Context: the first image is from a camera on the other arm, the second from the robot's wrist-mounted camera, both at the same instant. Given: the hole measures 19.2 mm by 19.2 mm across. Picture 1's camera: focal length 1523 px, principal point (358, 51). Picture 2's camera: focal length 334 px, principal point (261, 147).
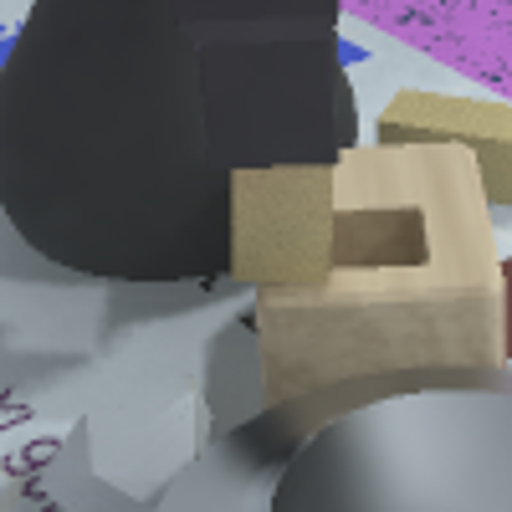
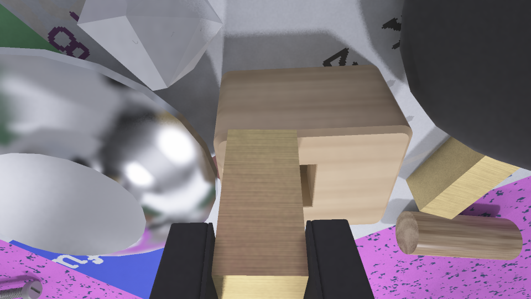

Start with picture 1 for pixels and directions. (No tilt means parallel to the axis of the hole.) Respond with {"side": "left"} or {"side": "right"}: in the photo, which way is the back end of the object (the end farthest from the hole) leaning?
{"side": "right"}
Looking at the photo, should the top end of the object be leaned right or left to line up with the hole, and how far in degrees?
Left, 4°
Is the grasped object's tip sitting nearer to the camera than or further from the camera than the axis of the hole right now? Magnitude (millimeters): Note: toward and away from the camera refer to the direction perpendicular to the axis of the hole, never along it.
Nearer, 5 mm
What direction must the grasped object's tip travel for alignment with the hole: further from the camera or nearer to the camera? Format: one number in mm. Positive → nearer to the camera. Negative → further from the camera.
-5
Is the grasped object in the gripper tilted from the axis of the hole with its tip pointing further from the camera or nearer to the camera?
Further
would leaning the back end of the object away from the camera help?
yes
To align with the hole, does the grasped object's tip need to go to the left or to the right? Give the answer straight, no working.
Right
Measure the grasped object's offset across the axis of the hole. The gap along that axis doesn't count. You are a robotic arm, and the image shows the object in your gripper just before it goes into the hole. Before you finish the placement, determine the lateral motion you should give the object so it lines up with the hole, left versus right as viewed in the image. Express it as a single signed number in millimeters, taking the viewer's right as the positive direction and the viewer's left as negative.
+16 mm
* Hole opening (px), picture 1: (372, 236)
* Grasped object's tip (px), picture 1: (283, 253)
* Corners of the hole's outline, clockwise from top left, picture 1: (319, 211), (420, 206), (429, 263), (322, 269)
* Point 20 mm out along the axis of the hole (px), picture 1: (369, 142)
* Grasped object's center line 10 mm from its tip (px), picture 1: (284, 207)
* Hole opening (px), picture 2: (282, 188)
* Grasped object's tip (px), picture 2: (262, 152)
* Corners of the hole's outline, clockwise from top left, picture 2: (248, 167), (316, 164), (312, 206), (252, 209)
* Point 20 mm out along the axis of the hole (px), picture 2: (287, 248)
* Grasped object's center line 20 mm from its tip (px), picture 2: (261, 219)
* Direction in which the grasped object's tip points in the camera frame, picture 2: [0.01, -0.74, 0.68]
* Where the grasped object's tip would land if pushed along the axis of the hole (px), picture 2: (262, 149)
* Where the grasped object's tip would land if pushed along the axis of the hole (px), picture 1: (283, 258)
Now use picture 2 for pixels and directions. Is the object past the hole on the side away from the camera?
No
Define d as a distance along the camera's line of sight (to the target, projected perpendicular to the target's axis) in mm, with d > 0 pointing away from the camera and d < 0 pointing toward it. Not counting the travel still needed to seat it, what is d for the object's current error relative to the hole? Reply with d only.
-17
